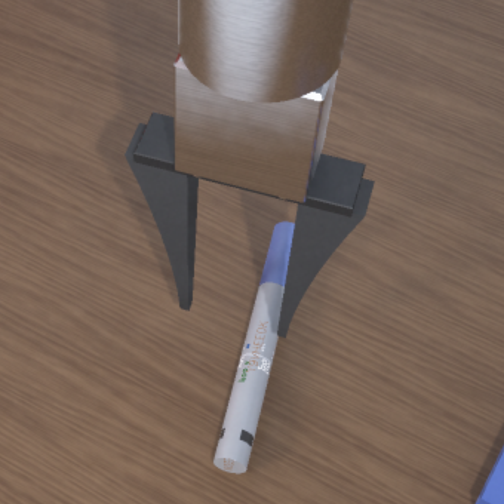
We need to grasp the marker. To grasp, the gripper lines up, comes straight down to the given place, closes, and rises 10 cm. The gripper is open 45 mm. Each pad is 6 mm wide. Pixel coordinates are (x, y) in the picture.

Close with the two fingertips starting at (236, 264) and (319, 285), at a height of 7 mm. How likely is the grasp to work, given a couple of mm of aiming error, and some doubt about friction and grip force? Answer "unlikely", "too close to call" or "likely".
likely
